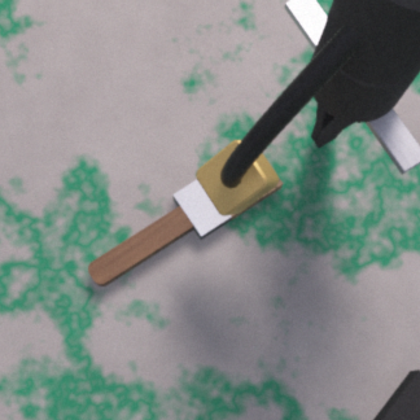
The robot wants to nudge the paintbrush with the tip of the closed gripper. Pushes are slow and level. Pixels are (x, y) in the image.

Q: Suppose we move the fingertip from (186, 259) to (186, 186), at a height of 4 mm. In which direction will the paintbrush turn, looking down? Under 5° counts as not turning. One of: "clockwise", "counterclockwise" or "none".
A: clockwise
